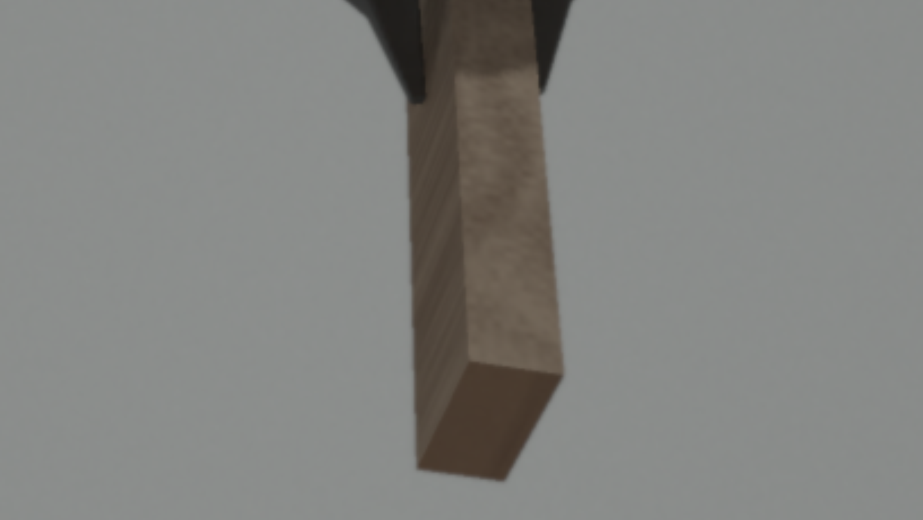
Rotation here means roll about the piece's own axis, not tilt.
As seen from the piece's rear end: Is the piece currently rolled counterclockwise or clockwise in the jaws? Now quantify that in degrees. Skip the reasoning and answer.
16.2 degrees counterclockwise
